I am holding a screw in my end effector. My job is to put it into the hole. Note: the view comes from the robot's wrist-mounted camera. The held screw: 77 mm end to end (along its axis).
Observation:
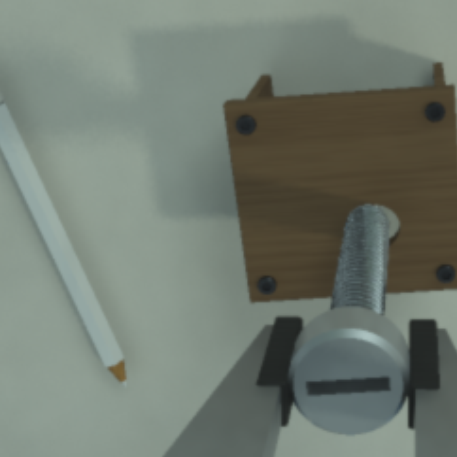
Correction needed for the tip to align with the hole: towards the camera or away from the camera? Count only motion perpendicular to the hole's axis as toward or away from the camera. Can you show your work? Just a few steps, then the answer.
Tip at (367, 224), hole at (375, 227)
Gap along the axis ≈ 1.1 mm
Pushed straight in, it lands at (368, 222)
Its miss has a component of 4.2 px towards the camera
Scale that way ≈ 3.45 px/mm
Offset = 4.2 / 3.45 = 1.2 mm
=> away
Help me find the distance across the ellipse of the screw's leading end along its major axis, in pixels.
43 px
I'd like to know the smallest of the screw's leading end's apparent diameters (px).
40 px
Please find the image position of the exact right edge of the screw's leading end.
(389, 226)
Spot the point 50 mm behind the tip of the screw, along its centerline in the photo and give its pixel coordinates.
(356, 315)
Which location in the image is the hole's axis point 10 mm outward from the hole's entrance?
(374, 242)
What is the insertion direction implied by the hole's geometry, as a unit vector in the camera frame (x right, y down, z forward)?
[0.00, -0.29, 0.96]
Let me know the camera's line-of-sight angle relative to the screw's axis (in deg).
23°
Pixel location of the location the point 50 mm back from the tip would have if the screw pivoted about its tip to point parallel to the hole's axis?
(356, 315)
